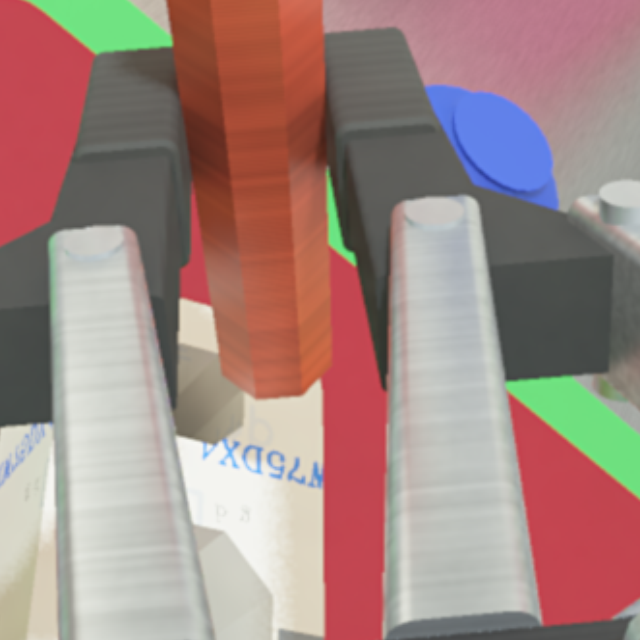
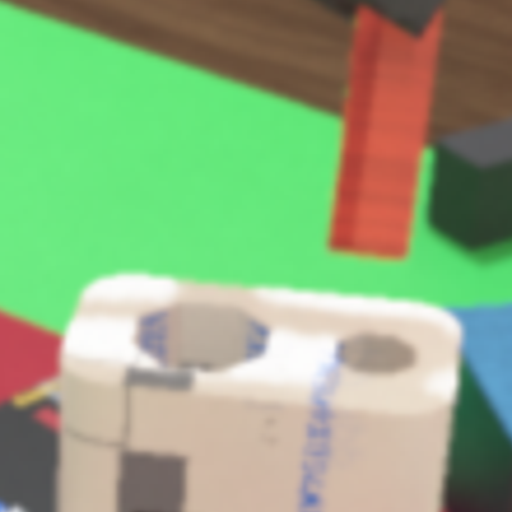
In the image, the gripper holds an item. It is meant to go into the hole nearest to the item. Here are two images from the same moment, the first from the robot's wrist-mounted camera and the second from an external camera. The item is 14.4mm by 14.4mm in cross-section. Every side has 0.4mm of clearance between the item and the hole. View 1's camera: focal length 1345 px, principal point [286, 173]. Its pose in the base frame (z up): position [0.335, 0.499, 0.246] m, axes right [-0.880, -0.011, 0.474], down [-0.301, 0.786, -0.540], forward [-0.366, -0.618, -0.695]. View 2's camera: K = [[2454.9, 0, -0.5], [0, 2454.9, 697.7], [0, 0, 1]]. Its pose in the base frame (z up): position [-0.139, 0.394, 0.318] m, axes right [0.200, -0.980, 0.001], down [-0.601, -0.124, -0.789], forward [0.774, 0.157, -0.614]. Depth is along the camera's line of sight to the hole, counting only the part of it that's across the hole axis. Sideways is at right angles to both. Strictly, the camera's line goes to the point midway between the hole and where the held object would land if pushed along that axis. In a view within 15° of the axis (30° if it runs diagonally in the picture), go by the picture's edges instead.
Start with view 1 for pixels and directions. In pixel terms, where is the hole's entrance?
[197, 393]
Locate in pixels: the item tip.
[275, 353]
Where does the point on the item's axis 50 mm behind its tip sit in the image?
[253, 99]
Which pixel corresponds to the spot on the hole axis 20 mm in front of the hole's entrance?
[261, 329]
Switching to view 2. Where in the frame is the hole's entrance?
[375, 353]
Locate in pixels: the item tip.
[366, 256]
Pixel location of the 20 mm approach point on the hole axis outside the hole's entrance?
[385, 257]
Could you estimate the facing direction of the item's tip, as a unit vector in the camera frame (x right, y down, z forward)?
[-0.12, 0.98, 0.14]
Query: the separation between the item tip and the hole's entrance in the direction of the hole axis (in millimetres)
20.7 mm
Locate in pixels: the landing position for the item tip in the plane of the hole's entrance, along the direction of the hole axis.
[355, 356]
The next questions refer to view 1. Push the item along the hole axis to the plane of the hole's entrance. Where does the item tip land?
[207, 417]
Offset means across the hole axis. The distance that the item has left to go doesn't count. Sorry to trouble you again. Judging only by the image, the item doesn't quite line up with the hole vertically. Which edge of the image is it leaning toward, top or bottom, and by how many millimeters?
Bottom, 3.5 mm
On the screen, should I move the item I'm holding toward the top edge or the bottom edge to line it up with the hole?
top
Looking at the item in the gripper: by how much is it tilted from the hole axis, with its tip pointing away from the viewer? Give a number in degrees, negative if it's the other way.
19
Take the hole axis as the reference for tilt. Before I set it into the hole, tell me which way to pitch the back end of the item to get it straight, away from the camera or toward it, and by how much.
Away from the camera by 19°
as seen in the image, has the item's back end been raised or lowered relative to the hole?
it's been raised.
